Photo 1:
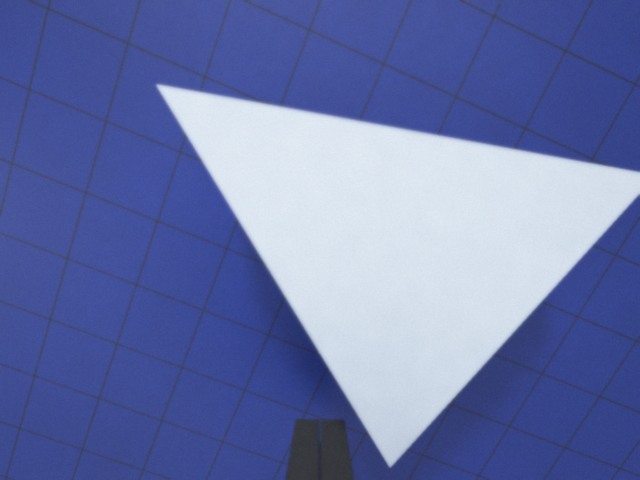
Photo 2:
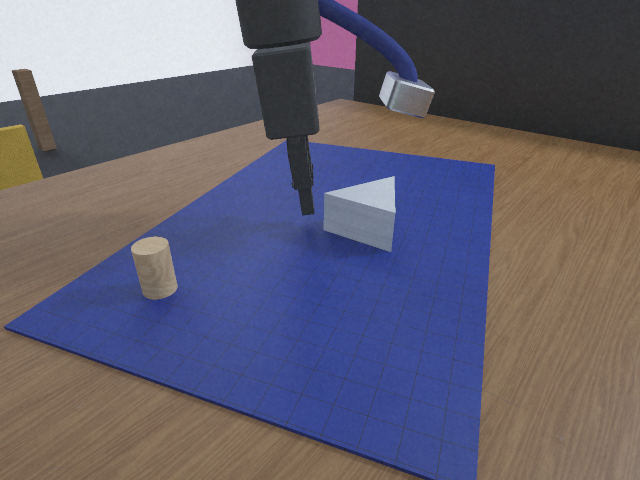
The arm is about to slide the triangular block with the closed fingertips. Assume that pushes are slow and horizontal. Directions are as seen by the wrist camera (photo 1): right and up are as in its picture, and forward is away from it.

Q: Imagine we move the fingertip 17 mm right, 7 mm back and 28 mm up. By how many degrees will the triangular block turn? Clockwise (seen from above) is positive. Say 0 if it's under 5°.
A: -19
